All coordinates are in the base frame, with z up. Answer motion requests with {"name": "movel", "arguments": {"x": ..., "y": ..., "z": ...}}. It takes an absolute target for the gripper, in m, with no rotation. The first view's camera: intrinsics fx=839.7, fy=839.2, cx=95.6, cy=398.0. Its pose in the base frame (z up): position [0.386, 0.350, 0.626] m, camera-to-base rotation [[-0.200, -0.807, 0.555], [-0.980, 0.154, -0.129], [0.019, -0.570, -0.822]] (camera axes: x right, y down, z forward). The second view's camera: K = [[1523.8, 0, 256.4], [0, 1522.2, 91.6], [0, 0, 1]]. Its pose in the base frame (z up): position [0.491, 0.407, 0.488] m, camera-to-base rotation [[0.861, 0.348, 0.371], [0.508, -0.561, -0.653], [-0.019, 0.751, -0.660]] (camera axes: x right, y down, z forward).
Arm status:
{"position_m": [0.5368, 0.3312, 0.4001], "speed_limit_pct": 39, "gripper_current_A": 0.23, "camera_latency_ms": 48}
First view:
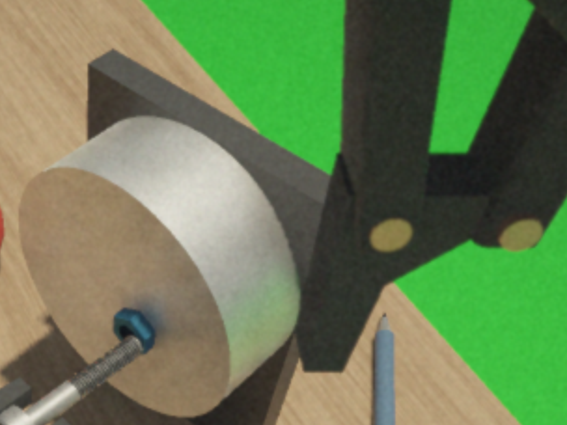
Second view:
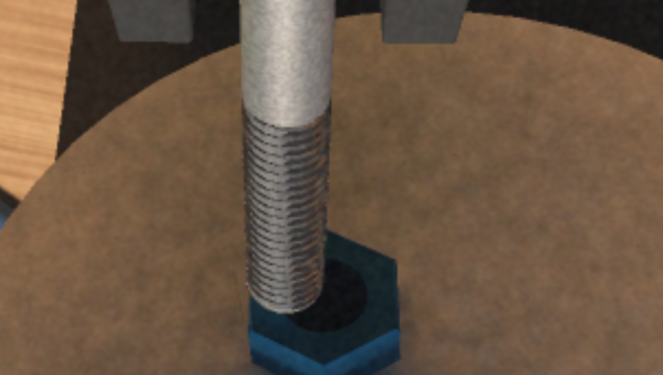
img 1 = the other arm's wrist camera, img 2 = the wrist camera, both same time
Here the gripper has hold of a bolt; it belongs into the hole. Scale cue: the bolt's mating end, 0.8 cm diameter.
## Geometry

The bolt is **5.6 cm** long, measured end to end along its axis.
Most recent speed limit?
39%
